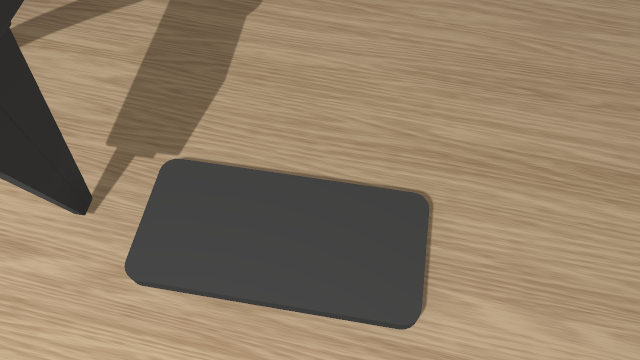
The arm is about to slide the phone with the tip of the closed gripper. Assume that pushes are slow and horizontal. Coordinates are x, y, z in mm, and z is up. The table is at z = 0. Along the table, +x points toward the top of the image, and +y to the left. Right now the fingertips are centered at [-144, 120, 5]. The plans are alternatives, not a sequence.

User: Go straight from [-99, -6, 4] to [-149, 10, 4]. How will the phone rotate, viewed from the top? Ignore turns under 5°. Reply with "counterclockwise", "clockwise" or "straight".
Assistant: straight

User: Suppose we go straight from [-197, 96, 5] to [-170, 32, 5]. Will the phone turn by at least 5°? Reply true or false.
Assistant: true

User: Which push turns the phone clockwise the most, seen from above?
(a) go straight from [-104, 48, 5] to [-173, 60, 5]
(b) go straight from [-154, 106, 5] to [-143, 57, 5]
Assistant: (b)

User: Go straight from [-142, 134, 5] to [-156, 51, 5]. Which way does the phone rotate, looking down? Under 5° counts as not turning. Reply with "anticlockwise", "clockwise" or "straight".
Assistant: straight

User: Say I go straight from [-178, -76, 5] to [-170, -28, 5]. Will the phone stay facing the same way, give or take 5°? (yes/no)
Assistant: yes

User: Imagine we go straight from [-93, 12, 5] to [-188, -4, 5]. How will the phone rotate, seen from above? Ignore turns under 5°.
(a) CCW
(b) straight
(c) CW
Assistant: c

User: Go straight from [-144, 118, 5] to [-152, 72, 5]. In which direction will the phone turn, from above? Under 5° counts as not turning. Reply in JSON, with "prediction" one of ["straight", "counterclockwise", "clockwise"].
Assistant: {"prediction": "straight"}

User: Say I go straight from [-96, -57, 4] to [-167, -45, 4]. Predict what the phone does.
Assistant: It slides, and turns clockwise by about 20° (seen from above).

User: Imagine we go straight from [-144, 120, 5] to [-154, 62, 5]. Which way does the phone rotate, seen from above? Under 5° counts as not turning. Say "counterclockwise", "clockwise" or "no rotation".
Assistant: no rotation

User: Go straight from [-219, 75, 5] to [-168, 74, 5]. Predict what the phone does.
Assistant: It slides, and turns clockwise by about 15° (seen from above).

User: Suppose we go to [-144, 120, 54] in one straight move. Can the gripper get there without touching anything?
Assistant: Yes.

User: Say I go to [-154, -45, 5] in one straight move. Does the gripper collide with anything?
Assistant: Yes
